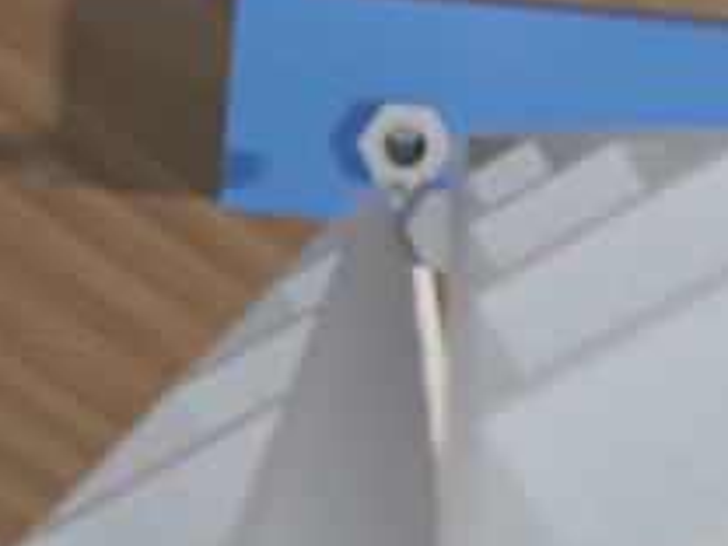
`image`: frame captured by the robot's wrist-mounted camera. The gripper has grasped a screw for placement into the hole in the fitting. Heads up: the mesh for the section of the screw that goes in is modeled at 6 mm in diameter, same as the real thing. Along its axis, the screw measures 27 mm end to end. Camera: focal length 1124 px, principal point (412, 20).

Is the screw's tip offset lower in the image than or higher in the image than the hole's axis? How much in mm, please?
lower, 3.0 mm
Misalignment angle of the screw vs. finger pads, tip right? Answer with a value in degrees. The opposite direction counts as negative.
-11
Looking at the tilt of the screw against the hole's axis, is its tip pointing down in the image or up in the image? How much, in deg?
down, 6°
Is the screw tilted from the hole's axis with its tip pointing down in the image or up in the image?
down
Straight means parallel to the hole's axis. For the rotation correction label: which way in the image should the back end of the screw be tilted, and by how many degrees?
Left, 9°
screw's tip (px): (408, 189)
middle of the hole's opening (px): (404, 146)
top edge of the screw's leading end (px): (407, 167)
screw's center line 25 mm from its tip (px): (445, 226)
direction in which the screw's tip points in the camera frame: [-0.17, -0.02, 0.99]
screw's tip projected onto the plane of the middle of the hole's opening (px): (408, 166)
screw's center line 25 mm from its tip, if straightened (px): (408, 251)
